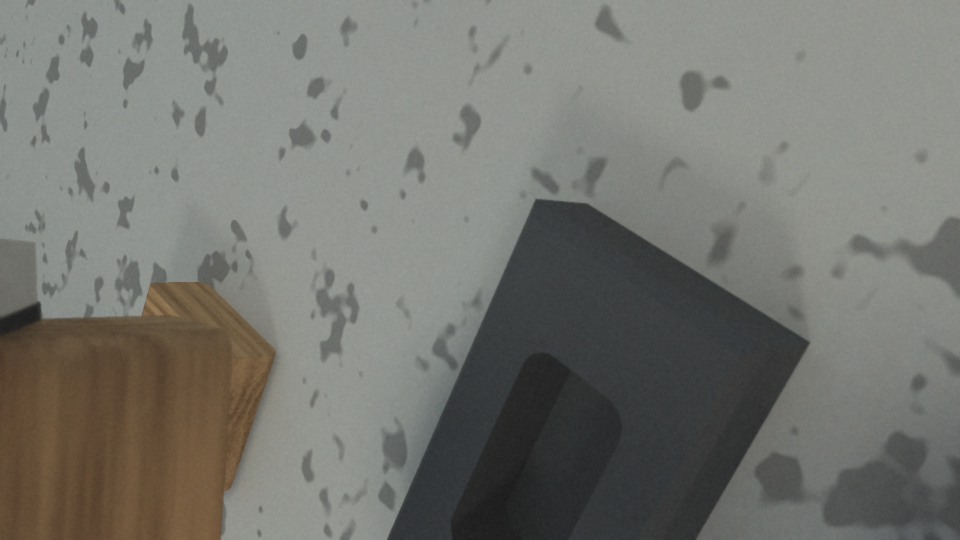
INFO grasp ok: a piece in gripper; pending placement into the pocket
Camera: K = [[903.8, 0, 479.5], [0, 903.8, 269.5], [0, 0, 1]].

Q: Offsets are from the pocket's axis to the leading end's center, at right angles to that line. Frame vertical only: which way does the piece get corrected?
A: Toward the bottom
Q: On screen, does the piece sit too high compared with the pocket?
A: Yes
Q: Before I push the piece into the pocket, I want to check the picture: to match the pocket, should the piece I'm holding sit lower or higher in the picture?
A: lower
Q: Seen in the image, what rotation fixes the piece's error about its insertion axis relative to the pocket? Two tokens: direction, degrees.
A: clockwise 24.0
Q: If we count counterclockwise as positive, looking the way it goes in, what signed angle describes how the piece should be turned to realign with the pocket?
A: -24.0°
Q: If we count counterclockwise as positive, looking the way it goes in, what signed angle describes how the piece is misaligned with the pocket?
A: 24.0°
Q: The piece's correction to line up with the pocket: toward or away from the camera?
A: Toward
